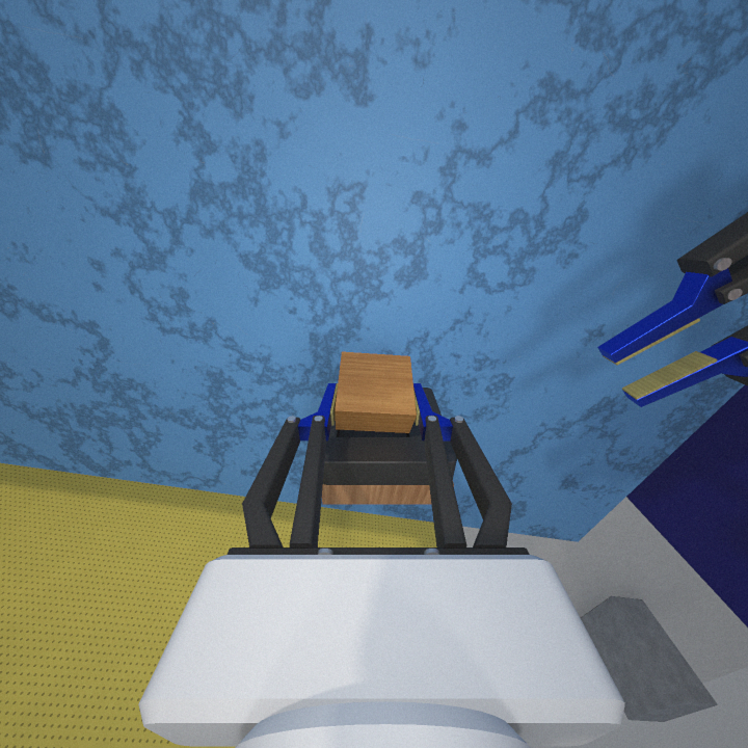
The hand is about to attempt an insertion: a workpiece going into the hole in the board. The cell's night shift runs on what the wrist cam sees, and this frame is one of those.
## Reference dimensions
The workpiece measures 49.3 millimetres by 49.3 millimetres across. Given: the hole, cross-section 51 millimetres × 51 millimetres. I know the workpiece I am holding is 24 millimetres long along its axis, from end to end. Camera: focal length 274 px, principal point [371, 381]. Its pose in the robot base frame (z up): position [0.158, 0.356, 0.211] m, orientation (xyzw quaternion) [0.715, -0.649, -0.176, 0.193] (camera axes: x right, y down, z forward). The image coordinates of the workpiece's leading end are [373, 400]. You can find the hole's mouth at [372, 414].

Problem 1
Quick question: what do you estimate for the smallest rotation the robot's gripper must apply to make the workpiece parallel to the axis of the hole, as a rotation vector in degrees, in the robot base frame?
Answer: [-2, 21, 5]
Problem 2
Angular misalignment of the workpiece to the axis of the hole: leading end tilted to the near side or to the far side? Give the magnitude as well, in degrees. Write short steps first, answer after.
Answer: Leading end at [373, 400]
20 mm back along its center line: [375, 383]
If it were straight, that would be at [373, 376]
The difference has a component of 5.3 px to the near side
At about 0.74 px/mm, that's 5.3 / 0.74 = 7.2 mm
Its back end leans asin(7.2 / 20) = 21° that way, so its leading end points to the far side
Final answer: Far side, 21°
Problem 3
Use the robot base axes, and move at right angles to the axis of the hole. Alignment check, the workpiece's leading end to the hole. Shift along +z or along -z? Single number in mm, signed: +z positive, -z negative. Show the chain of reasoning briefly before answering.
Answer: Move right ≈ -0.2 mm, along [0.10, -1.00, 0.01]
Move to the far side ≈ 5.7 mm, along [0.00, -0.01, -1.00]
z: -0.2 × 0.01 + 5.7 × -1.0 = -5.7 mm
Final answer: -5.7
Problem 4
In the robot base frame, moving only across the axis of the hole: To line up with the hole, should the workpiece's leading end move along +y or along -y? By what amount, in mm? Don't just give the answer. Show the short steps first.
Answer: Move right ≈ -0.2 mm, along [0.10, -1.00, 0.01]
Move to the far side ≈ 5.7 mm, along [0.00, -0.01, -1.00]
y: -0.2 × -1.0 + 5.7 × -0.01 = 0.1 mm
Final answer: +y, 0.1 mm
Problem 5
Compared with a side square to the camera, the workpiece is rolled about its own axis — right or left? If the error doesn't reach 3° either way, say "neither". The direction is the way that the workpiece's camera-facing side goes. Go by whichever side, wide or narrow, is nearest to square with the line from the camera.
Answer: Right
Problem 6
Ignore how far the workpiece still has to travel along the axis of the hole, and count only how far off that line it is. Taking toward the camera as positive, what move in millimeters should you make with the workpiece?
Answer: -5.7 mm
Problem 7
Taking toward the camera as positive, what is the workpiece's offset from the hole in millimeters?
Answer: 5.7 mm
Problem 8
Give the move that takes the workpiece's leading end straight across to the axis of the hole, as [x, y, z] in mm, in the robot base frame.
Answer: [0.0, 0.1, -5.7]
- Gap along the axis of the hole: 17.0 mm
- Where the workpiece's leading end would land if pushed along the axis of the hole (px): [373, 419]
